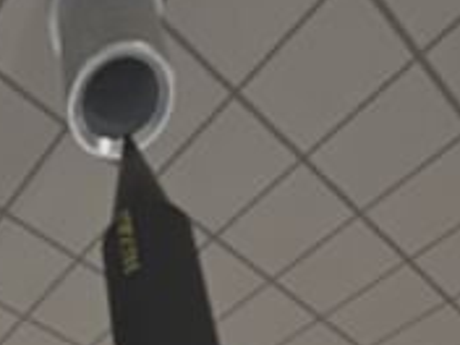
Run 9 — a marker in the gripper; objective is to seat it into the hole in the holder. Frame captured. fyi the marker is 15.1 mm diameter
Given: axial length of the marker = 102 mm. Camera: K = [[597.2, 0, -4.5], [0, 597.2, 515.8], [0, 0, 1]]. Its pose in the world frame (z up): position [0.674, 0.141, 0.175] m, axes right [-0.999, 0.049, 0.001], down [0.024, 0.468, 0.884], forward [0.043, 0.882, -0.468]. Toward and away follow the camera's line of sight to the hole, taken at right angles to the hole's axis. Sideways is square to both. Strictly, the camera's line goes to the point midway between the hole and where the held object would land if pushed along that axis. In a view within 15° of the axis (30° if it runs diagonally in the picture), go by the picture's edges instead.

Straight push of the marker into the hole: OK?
Yes. It's lined up and straight, so slide it straight in.
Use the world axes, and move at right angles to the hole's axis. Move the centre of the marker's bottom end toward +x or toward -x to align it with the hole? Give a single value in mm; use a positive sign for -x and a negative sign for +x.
-0.2
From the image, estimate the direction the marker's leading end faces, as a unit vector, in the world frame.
[0.00, 0.00, -1.00]
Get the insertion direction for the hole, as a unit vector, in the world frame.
[0.00, 0.00, -1.00]
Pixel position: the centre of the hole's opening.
(120, 105)
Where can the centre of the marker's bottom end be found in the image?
(127, 137)
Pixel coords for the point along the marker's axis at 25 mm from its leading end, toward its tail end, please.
(142, 222)
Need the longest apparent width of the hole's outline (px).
89
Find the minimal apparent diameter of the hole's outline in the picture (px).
73
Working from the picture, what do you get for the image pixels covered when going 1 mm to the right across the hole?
5.3
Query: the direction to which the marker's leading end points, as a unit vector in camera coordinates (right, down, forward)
[0.00, -0.88, 0.47]
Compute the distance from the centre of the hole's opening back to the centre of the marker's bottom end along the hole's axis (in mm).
10.7
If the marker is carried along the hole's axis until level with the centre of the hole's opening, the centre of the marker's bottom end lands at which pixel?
(121, 105)
